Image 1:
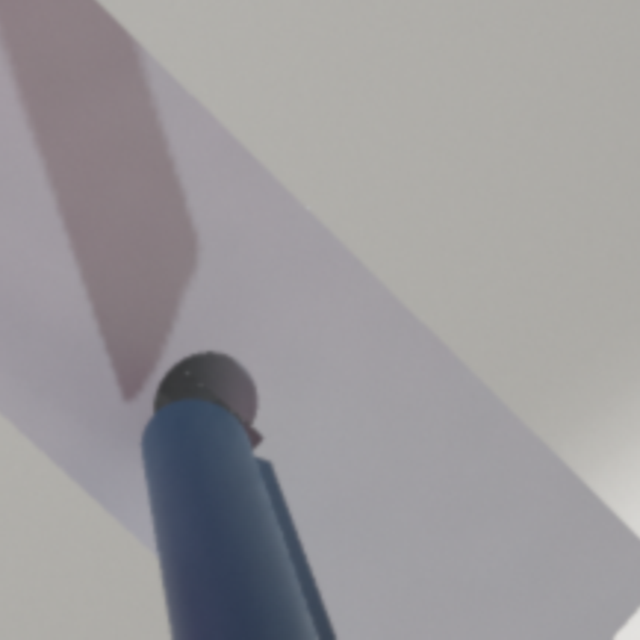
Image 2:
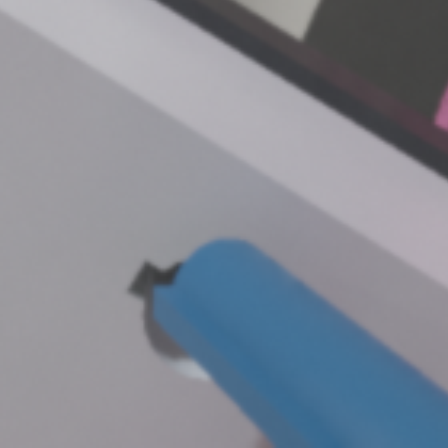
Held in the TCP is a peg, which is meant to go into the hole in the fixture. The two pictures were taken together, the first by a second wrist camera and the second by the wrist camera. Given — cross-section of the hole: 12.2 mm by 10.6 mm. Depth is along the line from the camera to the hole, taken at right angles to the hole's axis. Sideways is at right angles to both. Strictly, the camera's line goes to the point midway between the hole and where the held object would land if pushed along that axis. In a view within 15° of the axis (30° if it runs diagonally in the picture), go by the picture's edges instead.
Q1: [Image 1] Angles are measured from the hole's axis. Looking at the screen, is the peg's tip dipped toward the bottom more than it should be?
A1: No
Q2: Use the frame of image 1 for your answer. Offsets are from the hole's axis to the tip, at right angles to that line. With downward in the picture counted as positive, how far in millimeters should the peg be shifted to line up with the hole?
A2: -3.9 mm
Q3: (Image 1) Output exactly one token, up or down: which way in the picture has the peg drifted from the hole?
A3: down
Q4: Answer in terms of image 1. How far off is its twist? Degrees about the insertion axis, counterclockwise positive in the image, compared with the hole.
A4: +30
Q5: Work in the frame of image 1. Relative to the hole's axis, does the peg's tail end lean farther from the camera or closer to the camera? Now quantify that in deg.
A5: closer, 16°
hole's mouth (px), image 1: [205, 405]
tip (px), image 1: [195, 451]
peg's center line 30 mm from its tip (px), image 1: [239, 622]
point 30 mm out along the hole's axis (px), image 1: [398, 567]
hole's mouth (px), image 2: [203, 318]
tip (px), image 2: [225, 296]
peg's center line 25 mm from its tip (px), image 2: [353, 410]
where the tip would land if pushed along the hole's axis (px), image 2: [225, 281]
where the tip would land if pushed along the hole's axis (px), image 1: [178, 435]
